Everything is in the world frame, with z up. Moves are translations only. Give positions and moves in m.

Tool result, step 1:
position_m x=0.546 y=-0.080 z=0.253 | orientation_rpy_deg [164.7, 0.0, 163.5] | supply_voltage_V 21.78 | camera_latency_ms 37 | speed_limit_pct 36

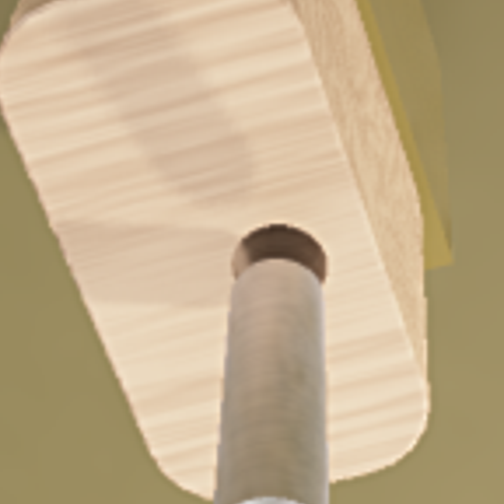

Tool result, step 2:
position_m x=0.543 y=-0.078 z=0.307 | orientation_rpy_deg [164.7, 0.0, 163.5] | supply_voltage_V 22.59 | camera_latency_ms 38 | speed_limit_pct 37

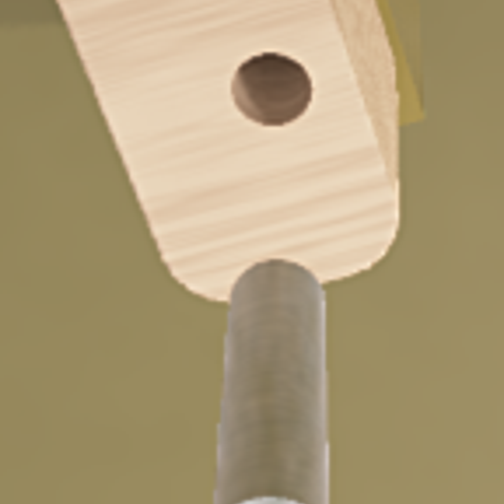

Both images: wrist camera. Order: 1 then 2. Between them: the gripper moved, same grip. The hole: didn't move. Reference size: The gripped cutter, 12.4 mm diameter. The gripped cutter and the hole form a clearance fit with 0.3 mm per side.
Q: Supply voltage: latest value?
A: 22.59 V
